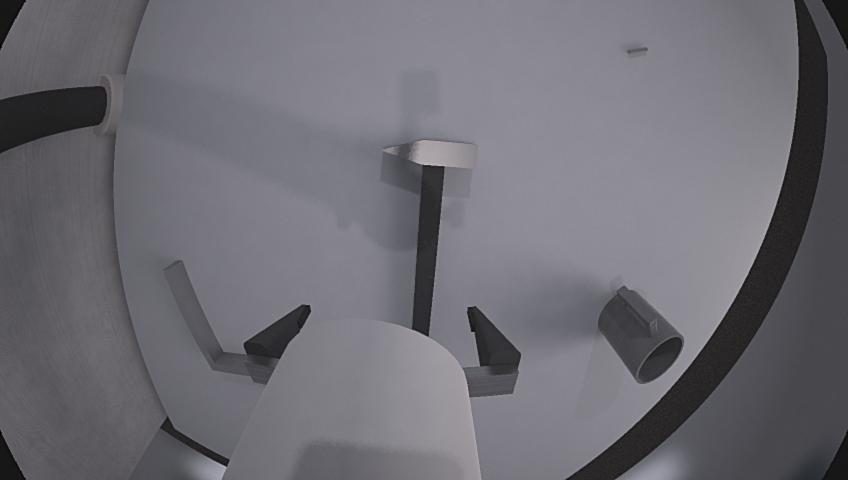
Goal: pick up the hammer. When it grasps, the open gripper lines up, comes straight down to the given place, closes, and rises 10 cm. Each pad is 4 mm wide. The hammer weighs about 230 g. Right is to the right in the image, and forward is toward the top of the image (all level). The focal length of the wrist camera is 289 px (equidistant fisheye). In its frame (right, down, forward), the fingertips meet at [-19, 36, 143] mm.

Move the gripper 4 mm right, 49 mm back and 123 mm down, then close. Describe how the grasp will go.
It swings in the fingers, since they grip too far from its center of mass.

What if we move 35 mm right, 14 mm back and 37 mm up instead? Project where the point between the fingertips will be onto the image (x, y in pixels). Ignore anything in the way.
[461, 382]

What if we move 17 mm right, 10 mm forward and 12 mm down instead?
[420, 281]

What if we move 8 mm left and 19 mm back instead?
[375, 338]

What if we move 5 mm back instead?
[387, 318]
